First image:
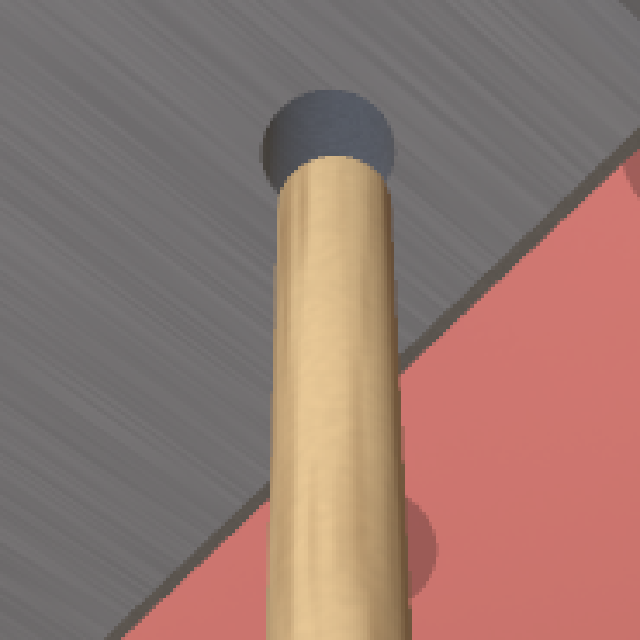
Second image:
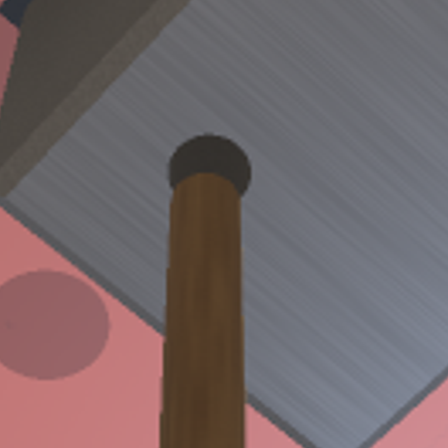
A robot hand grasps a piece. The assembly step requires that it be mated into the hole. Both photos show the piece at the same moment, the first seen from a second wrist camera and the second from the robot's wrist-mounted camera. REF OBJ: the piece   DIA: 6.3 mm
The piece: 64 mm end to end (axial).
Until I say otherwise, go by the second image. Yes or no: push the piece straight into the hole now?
Yes. It's lined up and straight, so slide it straight in.
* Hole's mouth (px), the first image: (328, 153)
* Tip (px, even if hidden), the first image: (334, 201)
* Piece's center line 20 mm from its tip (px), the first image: (336, 410)
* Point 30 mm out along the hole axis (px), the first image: (332, 463)
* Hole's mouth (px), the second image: (209, 173)
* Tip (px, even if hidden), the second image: (205, 201)
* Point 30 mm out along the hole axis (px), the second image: (207, 326)
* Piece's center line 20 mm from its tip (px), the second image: (204, 304)
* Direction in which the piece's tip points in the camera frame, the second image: [0.00, -0.48, 0.88]
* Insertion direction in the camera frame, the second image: [0.00, -0.48, 0.88]
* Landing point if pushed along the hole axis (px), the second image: (206, 175)
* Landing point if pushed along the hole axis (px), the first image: (333, 149)
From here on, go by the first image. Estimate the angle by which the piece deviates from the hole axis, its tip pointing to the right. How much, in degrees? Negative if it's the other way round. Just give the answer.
0.2
